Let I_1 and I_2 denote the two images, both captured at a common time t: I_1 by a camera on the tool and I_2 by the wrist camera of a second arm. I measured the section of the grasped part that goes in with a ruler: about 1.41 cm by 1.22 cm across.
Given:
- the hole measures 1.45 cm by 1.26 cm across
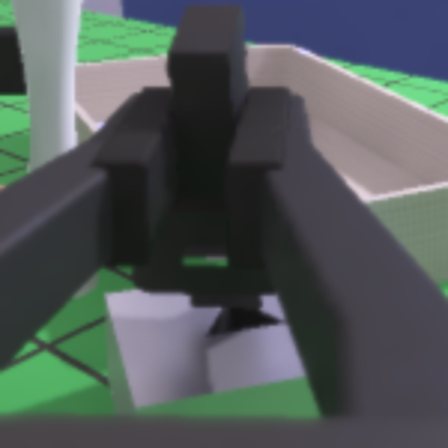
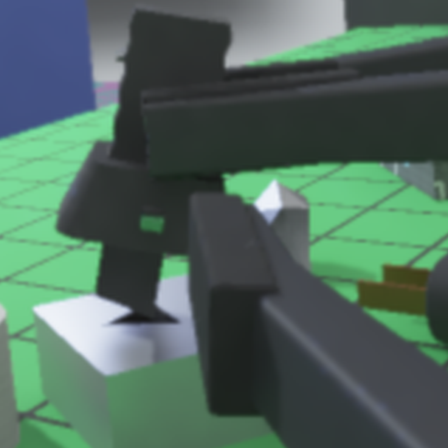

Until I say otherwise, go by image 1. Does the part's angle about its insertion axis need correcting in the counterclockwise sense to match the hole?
Yes.
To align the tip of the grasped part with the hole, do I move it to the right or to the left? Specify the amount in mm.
Right, 2 mm
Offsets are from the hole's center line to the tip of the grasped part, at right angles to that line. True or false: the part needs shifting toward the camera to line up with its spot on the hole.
True
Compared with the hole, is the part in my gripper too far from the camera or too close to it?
It's too far from the camera.
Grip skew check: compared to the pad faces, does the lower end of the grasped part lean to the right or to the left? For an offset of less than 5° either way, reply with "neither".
neither
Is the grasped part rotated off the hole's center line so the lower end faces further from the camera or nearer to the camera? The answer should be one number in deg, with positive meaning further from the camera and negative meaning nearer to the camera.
+14
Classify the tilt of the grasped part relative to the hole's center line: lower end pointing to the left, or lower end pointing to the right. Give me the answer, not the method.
Right
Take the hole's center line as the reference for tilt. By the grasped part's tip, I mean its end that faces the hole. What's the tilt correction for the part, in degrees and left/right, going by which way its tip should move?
3° left
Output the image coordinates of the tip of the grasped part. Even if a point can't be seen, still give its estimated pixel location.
[229, 294]
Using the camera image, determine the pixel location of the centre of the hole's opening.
[241, 317]
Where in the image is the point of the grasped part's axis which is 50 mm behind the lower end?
[210, 73]
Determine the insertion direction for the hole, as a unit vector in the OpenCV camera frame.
[-0.01, 0.98, 0.18]
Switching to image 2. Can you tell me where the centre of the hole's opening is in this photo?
[144, 316]
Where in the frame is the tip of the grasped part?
[133, 302]
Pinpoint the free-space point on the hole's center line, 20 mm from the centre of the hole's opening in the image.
[135, 220]
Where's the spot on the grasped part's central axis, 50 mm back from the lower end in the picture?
[174, 59]
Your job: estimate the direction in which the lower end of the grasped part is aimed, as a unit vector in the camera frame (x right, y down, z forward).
[-0.16, 0.97, 0.17]
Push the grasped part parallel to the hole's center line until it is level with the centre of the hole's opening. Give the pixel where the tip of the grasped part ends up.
[135, 321]
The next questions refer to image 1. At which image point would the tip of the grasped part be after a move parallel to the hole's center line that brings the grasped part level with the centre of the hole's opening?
[229, 312]
